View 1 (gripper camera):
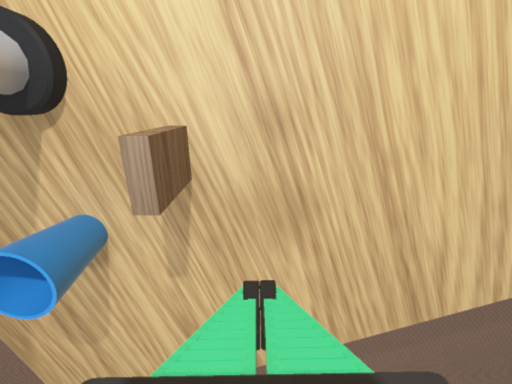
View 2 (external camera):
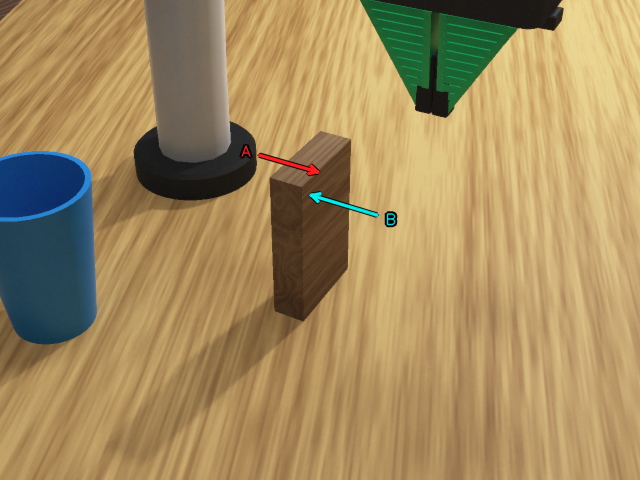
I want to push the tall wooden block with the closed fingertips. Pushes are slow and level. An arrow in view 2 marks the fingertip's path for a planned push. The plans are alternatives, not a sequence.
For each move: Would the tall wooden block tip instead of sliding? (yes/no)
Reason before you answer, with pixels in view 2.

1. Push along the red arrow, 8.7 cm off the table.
Center of mass: [311, 226]
Path: [259, 155] to [317, 171]
The push is 8.7 cm up, and the edge of the base is 1.0 cm past the center of mass.
Tipping takes table friction over about 0.1, and most tables have more.
Answer: yes

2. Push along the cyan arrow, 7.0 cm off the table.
Center of mass: [311, 226]
Path: [376, 214] to [311, 195]
The push is 7.0 cm up, and the edge of the base is 1.0 cm past the center of mass.
Tipping takes table friction over about 0.1, and most tables have more.
Answer: yes
